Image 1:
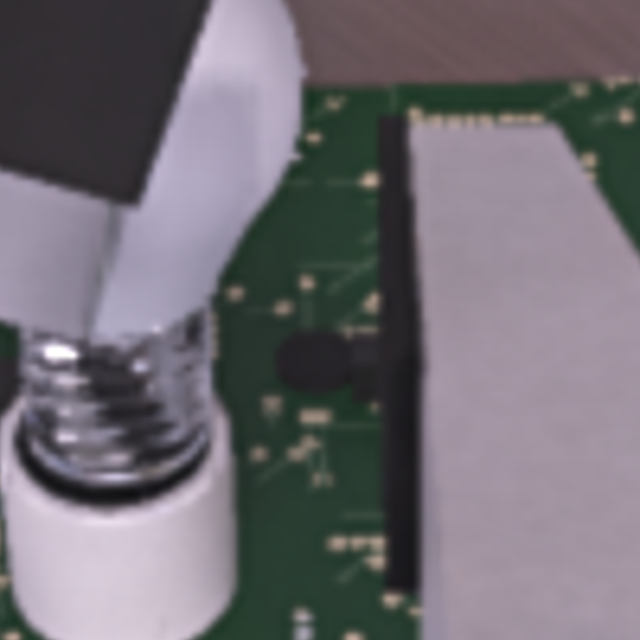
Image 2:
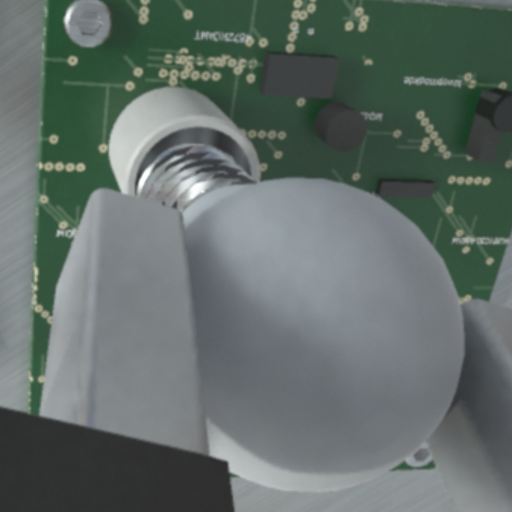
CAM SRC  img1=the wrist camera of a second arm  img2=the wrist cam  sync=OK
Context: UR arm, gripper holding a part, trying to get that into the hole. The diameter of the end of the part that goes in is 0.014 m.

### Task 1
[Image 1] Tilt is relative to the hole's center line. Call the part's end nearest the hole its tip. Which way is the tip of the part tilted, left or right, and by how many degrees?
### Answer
Left, 2 degrees
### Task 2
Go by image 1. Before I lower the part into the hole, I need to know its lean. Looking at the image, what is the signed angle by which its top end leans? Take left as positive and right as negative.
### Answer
-2°
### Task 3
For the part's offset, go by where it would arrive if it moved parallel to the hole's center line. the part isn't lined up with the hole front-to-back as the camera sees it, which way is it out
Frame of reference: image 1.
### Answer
forward, toward the camera
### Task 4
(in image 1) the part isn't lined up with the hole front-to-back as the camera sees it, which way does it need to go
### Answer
back, away from the camera
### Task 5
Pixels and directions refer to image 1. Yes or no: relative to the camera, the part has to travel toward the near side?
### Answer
No
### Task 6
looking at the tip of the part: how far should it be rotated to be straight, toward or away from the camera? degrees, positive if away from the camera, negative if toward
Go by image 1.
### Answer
+6°
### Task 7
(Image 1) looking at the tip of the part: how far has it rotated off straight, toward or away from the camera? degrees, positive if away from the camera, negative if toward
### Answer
-6°
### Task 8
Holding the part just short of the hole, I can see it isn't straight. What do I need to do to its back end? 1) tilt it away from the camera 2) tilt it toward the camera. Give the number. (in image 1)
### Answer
2
